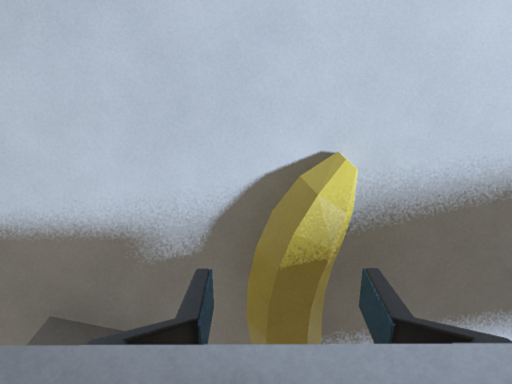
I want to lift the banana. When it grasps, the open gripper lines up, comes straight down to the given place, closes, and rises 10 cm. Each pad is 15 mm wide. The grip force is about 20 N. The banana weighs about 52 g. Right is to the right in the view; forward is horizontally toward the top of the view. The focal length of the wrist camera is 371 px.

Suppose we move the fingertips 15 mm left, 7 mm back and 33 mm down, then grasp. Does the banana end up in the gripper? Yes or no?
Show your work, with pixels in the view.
Open fingertips: (187, 257) and (303, 256)
Their height above the table: 5 mm
Way in: a finger hits the banana at (311, 304).
Answer: No
